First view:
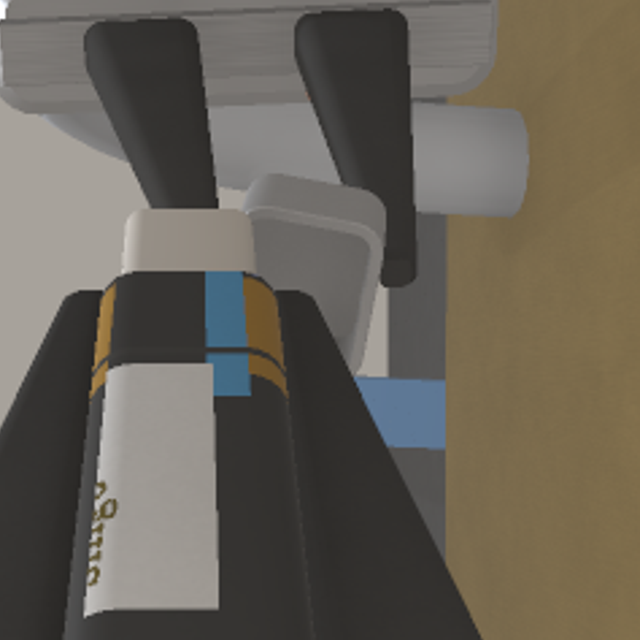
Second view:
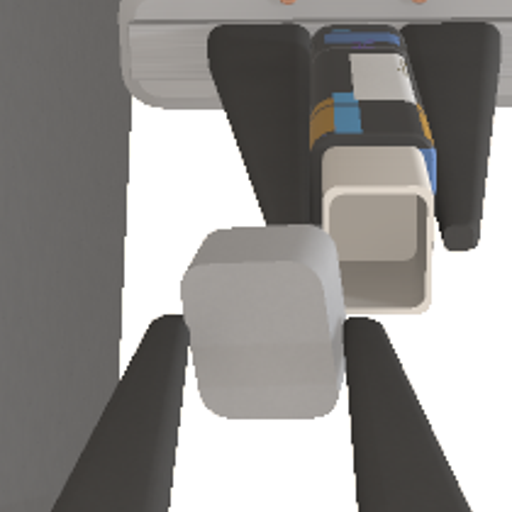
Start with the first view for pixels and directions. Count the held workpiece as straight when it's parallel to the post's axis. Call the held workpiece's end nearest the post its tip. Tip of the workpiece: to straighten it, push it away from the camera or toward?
Away
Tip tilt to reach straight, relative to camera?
5° away from the camera.
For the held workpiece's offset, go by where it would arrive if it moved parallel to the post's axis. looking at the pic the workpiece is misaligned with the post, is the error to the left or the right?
to the right
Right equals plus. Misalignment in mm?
15.3 mm
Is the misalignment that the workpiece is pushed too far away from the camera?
Yes
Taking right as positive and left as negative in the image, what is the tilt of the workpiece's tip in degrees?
-10°
